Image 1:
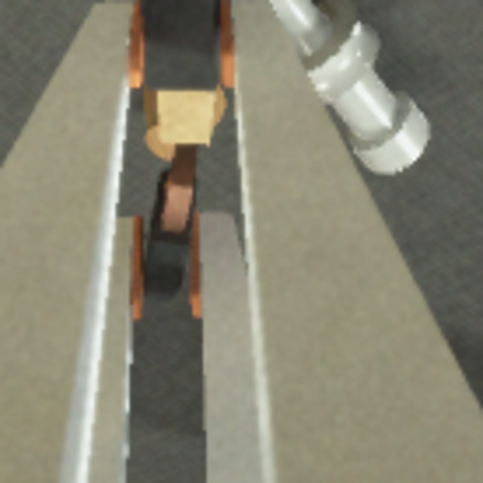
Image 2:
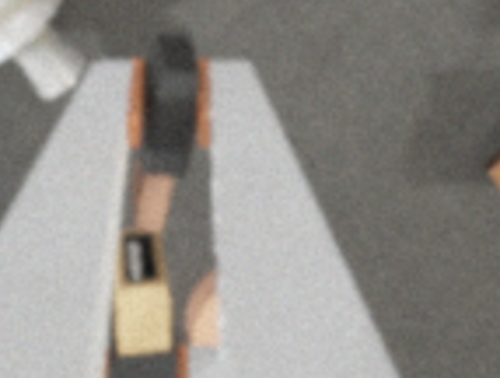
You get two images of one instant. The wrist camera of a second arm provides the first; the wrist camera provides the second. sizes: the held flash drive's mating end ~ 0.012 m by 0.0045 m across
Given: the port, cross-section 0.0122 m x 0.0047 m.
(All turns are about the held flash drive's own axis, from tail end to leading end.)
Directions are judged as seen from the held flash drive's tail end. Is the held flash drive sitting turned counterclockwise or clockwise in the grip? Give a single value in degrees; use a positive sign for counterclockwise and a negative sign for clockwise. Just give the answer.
7
